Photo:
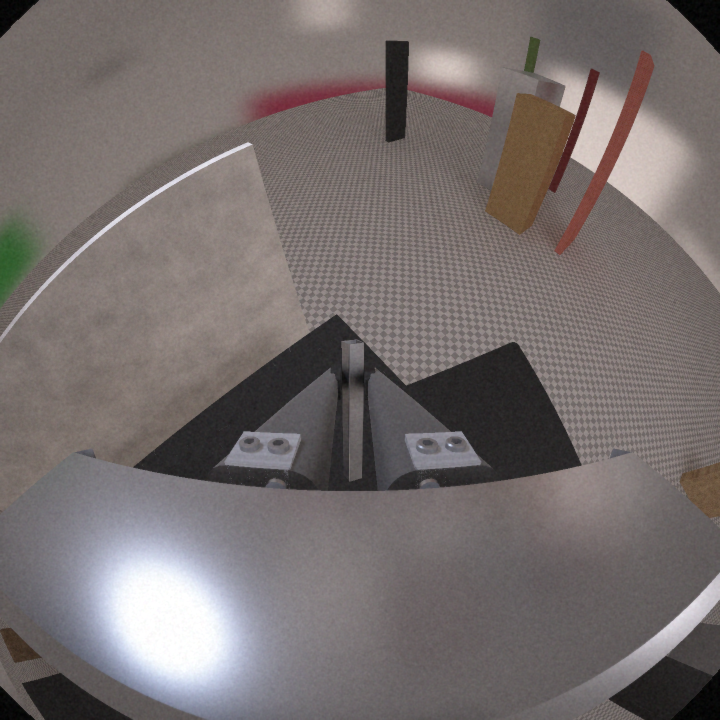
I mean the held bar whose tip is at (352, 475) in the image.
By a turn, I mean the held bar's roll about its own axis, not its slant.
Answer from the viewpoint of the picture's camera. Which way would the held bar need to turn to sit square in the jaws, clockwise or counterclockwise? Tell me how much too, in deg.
clockwise, 26 deg
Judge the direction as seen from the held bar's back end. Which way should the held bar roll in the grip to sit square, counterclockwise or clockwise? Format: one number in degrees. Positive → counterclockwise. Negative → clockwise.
-26
